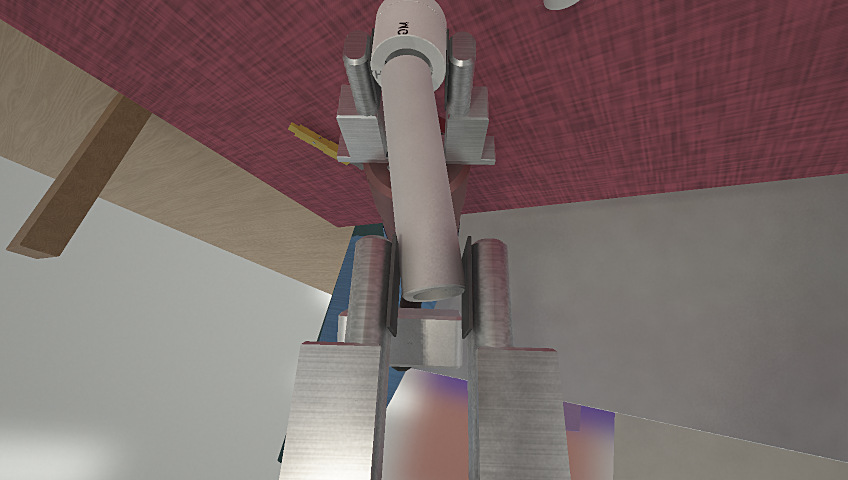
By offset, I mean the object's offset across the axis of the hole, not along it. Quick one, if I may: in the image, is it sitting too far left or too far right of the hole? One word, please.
left
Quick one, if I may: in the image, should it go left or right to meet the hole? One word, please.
right
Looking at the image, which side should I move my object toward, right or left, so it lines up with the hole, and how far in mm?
Right, 1.0 mm
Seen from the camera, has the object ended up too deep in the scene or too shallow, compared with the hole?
Too shallow
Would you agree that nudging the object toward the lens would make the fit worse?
Yes
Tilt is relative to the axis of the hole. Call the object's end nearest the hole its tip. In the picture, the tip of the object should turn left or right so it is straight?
right
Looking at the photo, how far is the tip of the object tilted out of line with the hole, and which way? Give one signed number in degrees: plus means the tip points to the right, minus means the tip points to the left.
-9°
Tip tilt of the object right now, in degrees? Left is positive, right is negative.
+9°
